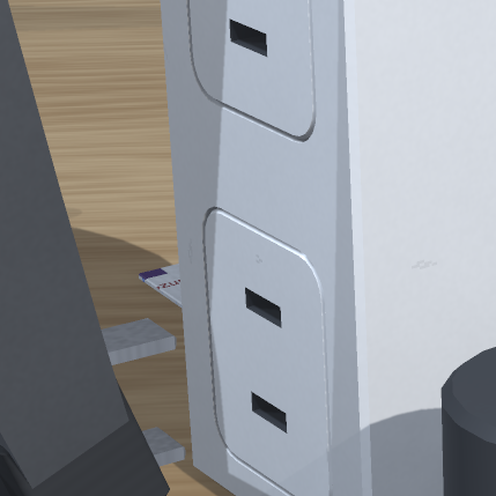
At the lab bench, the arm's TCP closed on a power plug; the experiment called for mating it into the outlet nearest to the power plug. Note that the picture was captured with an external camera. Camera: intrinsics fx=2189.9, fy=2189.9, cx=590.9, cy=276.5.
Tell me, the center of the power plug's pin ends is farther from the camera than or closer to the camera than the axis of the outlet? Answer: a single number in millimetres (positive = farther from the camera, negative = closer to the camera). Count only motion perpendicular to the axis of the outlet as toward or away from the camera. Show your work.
Tip at [169, 387], outlet at [266, 360]
Gap along the axis ≈ 12.6 mm
Pushed straight in, it lands at [270, 357]
Its miss has a component of 5.3 px closer to the camera
Scale that way ≈ 4.26 px/mm
Offset = 5.3 / 4.26 = 1.2 mm
=> -1.2

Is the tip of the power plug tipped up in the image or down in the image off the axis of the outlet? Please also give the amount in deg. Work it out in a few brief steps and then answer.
Tip at [169, 387]
10 mm back along its center line: [81, 411]
If it were straight, that would be at [83, 413]
The difference has a component of 3.3 px up in the image
At about 9.64 px/mm, that's 3.3 / 9.64 = 0.3 mm
Its tail end leans asin(0.3 / 10) = 2° that way, so its tip points down in the image
=> 2° down

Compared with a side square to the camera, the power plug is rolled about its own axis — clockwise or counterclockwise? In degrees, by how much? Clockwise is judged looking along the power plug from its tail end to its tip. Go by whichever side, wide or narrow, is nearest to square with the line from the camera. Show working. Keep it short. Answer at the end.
Across its tip, its midline runs from [164, 326] to [174, 448]
Square to the camera, that would run from [152, 323] to [186, 452]
So it's rolled about 25° clockwise
=> 25° clockwise

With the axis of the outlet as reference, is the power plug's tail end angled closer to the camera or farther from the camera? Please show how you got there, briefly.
If it were straight, the power plug would be seen about 65° from end-on
It's seen about 68° from end-on
Its tail end leans 68 - 65 = 3° farther from the camera, so its tip points closer to the camera
=> Farther
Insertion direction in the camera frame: [0.77, -0.24, 0.59]
